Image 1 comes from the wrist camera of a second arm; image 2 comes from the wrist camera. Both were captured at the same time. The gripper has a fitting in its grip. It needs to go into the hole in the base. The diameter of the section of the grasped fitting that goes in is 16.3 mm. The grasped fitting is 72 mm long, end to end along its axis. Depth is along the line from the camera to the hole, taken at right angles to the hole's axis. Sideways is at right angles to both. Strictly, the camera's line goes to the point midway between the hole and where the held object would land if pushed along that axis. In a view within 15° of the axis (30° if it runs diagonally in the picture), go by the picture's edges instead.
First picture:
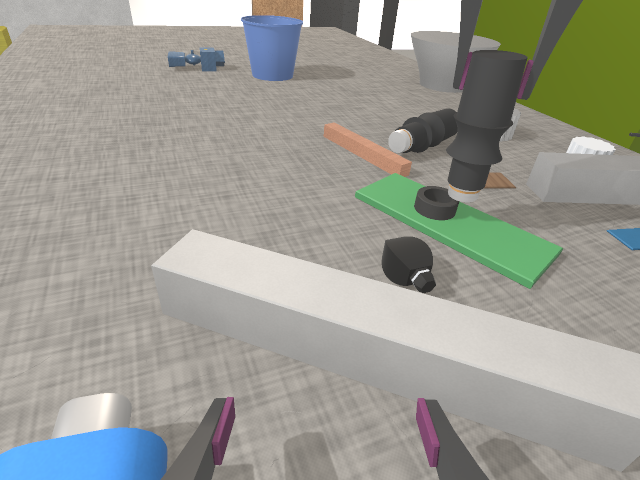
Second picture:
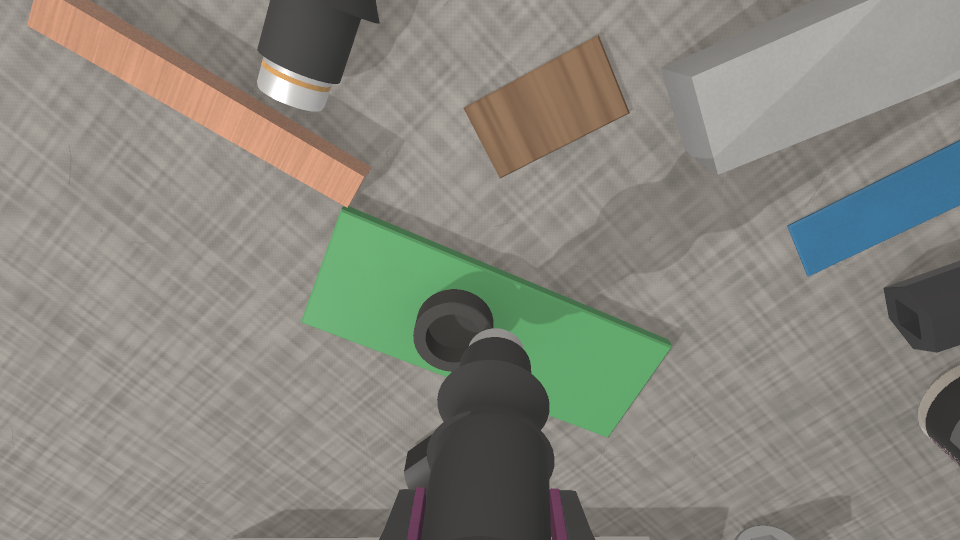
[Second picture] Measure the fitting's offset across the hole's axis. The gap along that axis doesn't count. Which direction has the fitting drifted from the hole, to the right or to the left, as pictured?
It has drifted to the right.

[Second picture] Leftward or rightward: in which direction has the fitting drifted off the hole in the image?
Rightward

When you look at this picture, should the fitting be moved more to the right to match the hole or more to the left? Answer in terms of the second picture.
left

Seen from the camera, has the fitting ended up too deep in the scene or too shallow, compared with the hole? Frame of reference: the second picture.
Too deep

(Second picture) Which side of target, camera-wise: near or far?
Far.

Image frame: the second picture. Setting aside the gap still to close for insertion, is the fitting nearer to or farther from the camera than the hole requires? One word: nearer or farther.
farther

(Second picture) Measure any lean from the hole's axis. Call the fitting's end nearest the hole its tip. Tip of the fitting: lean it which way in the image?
Left
